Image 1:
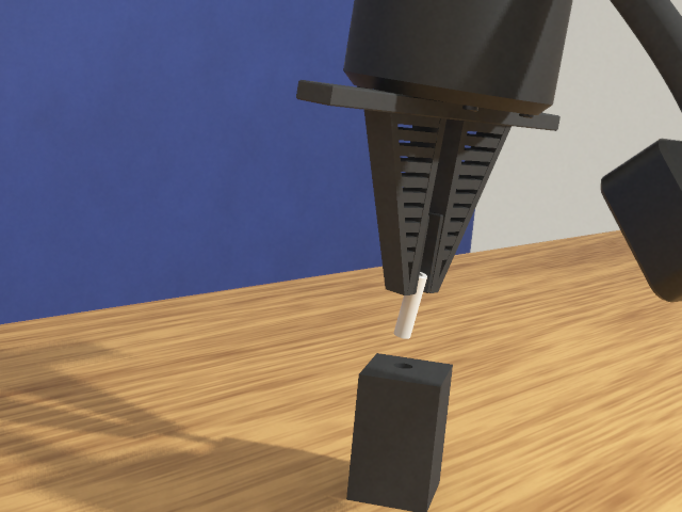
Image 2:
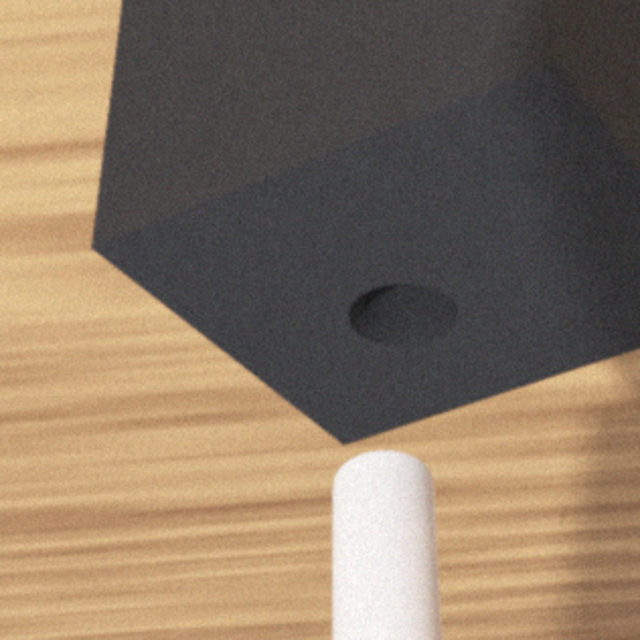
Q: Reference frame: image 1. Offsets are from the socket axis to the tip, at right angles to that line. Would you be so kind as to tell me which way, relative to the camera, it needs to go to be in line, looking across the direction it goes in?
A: Toward the camera

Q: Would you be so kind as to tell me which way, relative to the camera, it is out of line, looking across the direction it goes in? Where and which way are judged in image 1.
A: Away from the camera

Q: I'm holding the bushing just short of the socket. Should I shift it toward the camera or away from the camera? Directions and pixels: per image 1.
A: I should shift it toward the camera.

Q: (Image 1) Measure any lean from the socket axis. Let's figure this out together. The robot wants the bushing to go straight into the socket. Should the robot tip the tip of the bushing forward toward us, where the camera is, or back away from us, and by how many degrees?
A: Forward toward us, 8 degrees.

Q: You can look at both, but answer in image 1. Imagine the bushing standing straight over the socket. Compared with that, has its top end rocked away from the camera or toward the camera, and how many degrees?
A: Toward the camera, 8 degrees.

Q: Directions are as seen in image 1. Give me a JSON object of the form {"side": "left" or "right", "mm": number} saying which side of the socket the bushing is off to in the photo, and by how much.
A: {"side": "left", "mm": 1}

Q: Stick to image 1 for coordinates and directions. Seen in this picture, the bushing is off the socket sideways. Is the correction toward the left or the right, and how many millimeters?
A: Toward the right, 1 mm

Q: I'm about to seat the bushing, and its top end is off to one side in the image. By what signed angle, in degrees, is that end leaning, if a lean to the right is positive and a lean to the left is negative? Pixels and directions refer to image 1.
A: 9°
